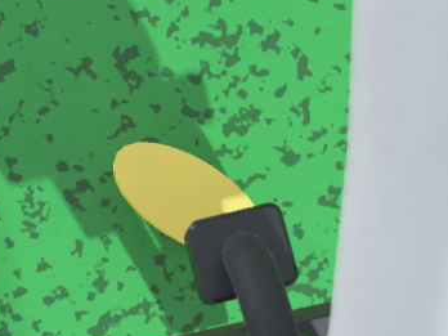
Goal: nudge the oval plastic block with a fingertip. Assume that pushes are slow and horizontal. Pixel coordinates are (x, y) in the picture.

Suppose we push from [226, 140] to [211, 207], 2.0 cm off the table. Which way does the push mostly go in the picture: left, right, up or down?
down

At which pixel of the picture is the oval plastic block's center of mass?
[186, 200]

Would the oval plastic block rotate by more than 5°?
Yes.
